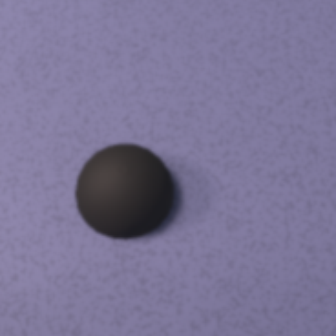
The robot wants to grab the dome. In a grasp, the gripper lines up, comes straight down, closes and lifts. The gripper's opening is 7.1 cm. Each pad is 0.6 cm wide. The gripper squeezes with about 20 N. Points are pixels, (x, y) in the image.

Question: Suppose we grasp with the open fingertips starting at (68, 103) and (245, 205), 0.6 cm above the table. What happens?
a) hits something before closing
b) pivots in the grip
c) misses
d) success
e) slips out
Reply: e
